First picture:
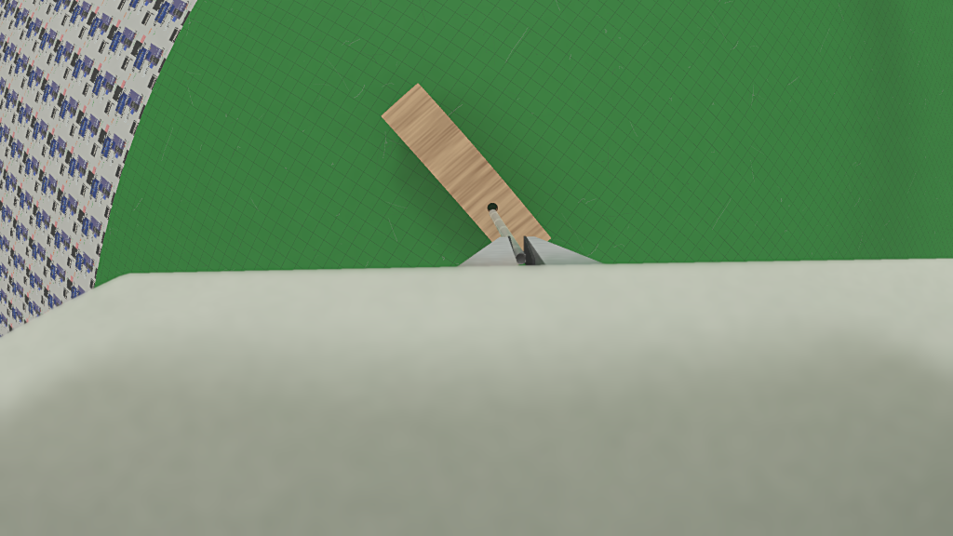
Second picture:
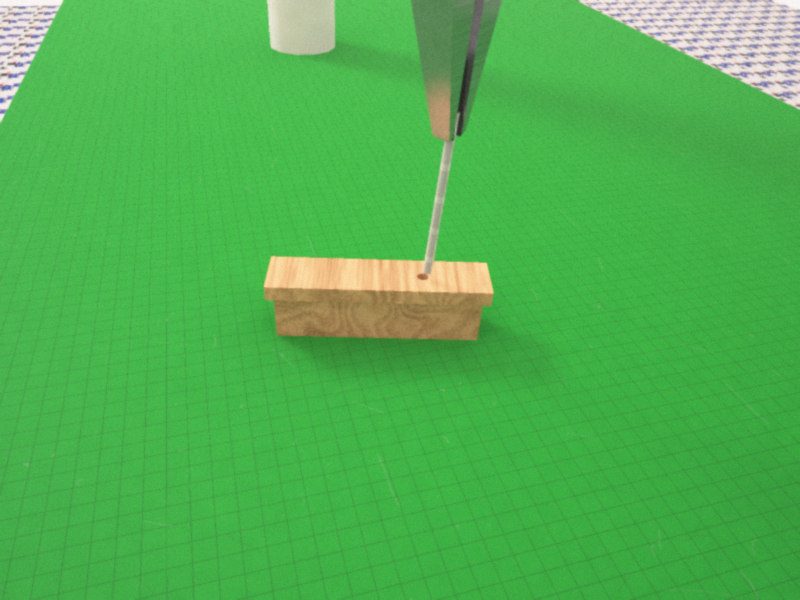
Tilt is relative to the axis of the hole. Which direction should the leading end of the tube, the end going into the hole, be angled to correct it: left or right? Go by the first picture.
right

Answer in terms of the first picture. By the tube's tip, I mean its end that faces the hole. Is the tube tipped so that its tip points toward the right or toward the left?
Its tip points toward the left.

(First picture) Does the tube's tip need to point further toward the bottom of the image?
Yes

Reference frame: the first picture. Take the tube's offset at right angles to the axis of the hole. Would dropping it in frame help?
No

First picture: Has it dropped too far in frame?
Yes

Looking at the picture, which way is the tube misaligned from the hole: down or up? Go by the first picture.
Down
